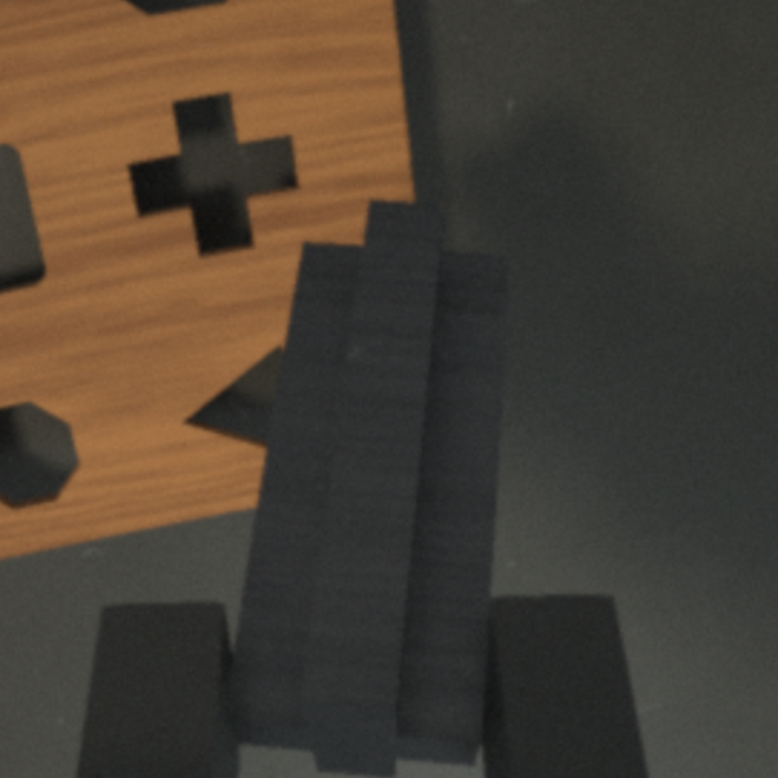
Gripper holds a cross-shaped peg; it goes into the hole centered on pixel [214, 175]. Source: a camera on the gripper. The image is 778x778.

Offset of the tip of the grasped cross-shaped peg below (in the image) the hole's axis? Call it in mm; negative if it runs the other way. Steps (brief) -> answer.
Tip at (405, 270), hole at (214, 175)
Gap along the axis ≈ 43.0 mm
Pushed straight in, it lands at (355, 204)
Its miss has a component of 36.2 px down in the image
Scale that way ≈ 5.7 px/mm
Offset = 36.2 / 5.7 = 6.4 mm
=> 6.4

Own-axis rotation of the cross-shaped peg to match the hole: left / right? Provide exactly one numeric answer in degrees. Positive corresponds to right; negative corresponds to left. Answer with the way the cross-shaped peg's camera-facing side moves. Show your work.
Across its tip, its midline runs from (305, 264) to (506, 278)
Matched to the hole, that would run from (305, 269) to (507, 273)
So it's rolled about 4° right
=> -4

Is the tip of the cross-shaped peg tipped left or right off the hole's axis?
right

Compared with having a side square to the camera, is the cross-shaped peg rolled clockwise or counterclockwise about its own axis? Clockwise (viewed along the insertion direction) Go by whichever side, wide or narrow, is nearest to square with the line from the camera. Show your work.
Across its tip, its midline runs from (305, 264) to (506, 278)
Square to the camera, that would run from (304, 260) to (506, 282)
So it's rolled about 4° counterclockwise
=> counterclockwise

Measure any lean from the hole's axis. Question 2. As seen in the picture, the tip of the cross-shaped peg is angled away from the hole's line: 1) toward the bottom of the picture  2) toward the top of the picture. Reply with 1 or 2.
2

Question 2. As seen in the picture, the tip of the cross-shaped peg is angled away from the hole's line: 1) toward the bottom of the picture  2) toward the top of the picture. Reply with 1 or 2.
2
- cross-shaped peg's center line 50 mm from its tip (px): (367, 609)
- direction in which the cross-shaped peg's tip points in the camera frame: [0.10, -0.93, 0.36]
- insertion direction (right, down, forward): [-0.18, -0.56, 0.81]
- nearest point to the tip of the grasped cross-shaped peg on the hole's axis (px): (228, 235)
